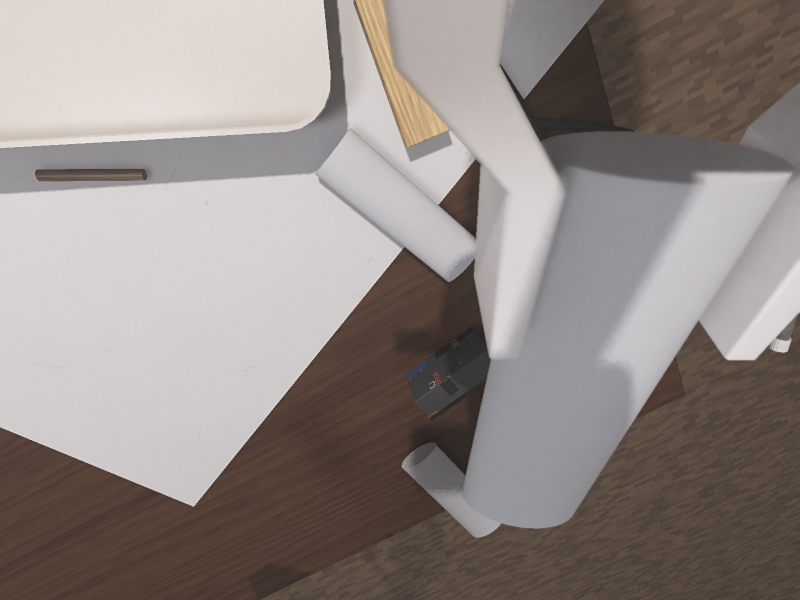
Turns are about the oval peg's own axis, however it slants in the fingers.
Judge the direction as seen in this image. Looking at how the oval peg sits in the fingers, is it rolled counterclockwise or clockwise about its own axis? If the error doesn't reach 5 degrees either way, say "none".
Clockwise
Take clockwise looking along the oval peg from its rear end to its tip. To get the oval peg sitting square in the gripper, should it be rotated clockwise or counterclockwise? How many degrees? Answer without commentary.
Counterclockwise, 8.0 degrees
